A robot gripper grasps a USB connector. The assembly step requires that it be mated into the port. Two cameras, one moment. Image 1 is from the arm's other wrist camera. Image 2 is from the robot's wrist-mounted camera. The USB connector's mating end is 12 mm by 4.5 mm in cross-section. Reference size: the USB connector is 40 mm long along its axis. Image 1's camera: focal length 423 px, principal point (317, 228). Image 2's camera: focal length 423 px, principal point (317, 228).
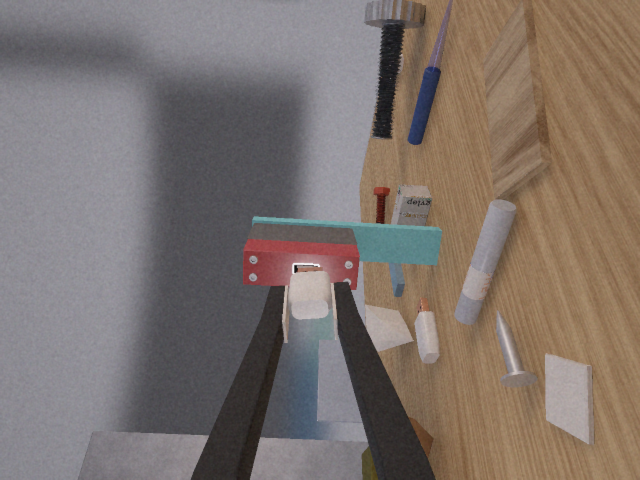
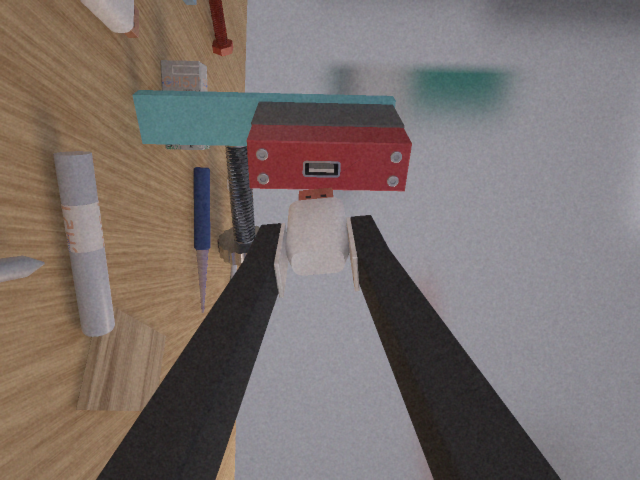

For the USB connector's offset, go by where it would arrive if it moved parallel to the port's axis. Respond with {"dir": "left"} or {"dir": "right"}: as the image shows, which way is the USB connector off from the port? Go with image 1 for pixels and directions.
{"dir": "right"}
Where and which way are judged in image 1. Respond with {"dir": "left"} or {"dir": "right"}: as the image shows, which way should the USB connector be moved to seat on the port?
{"dir": "left"}
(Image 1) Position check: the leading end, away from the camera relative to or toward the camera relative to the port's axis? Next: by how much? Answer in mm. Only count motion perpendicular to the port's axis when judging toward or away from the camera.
toward, 4.0 mm
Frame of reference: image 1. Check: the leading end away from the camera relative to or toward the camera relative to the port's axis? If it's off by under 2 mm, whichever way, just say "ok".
toward
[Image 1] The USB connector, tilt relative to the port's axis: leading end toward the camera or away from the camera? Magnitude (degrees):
0 degrees
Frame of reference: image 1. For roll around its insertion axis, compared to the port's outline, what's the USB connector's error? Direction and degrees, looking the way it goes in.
Counterclockwise 7°
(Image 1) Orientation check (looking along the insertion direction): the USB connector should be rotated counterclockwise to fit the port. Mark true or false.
False
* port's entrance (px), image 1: (306, 269)
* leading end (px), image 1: (310, 271)
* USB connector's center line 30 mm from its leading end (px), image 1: (310, 298)
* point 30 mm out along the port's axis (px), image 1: (305, 294)
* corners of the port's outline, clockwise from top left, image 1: (294, 264), (318, 265), (317, 274), (293, 273)
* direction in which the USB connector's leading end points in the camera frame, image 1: [-0.01, -0.29, 0.96]
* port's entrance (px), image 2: (321, 169)
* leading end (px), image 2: (316, 194)
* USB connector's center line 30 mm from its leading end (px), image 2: (317, 242)
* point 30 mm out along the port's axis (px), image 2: (323, 209)
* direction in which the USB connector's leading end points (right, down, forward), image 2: [-0.01, -0.54, 0.84]
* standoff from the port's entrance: 12.4 mm
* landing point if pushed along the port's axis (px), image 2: (315, 178)
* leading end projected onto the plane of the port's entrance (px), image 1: (310, 262)
